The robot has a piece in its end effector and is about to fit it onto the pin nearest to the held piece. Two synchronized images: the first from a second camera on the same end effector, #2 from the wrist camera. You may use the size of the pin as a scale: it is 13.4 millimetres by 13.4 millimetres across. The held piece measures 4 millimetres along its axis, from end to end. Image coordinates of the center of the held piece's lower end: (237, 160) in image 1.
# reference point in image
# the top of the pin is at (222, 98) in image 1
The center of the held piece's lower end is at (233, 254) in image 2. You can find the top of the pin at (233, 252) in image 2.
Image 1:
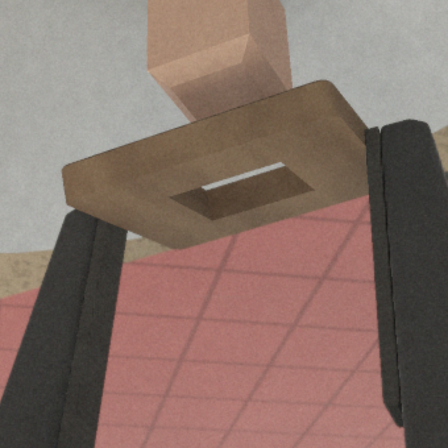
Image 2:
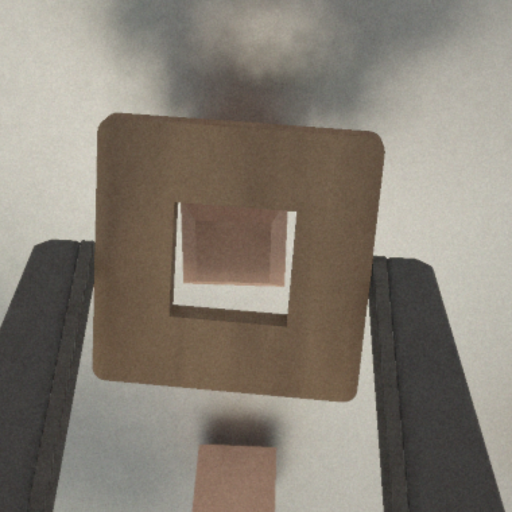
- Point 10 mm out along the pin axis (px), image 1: (225, 165)
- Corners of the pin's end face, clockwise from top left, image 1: (169, 87), (241, 62), (273, 108), (205, 130)
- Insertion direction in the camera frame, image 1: [-0.03, -0.83, 0.56]
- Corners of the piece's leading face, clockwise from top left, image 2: (104, 111), (384, 131), (354, 388), (98, 365)
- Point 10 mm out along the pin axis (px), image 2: (228, 301)
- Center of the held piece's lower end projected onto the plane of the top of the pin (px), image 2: (236, 224)
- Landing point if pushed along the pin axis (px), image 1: (234, 118)
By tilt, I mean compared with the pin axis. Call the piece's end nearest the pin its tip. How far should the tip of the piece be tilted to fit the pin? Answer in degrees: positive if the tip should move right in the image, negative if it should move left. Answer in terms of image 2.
-3°
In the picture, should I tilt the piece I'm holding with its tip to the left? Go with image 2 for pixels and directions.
Yes
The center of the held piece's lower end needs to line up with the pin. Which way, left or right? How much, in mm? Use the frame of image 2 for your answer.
0.1 mm left
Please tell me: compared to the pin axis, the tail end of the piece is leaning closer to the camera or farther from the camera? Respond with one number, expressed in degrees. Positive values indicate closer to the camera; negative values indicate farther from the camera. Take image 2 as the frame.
18
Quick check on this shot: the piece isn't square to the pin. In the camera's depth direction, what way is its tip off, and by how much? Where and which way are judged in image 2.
Away from the camera, 18°
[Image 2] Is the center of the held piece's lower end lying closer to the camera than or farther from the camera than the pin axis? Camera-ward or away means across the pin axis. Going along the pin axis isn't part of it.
Closer
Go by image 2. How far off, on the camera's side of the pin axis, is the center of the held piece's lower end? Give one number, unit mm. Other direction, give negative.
4.4
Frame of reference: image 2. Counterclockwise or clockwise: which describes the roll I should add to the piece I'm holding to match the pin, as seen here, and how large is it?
Counterclockwise, 2°.
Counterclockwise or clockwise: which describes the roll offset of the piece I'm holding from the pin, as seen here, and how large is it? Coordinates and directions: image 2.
Clockwise, 2°.
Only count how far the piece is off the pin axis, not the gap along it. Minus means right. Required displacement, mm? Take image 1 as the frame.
1.4 mm
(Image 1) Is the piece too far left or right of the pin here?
right
